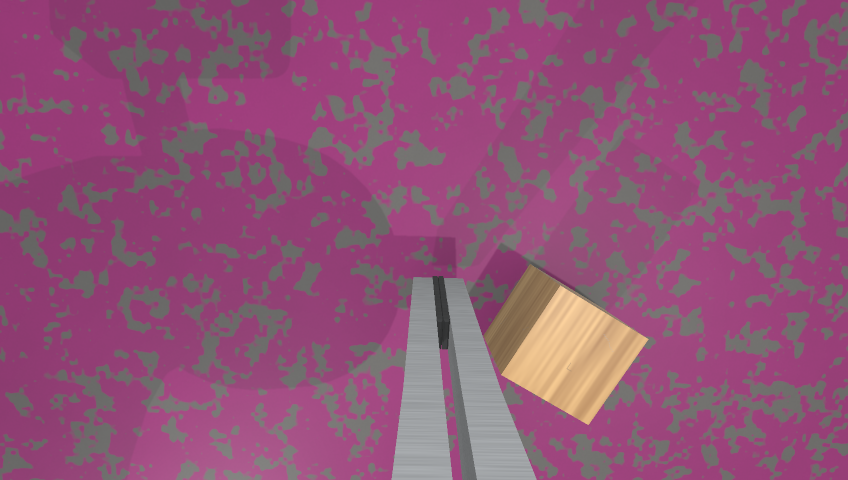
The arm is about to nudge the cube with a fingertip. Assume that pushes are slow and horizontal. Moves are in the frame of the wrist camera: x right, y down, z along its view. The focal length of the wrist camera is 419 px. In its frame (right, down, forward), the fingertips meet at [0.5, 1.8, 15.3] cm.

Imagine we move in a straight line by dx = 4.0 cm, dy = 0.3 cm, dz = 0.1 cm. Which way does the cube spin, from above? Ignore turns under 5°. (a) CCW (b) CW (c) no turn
b

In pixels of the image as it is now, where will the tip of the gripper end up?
[546, 295]

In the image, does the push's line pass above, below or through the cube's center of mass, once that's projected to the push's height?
Above it
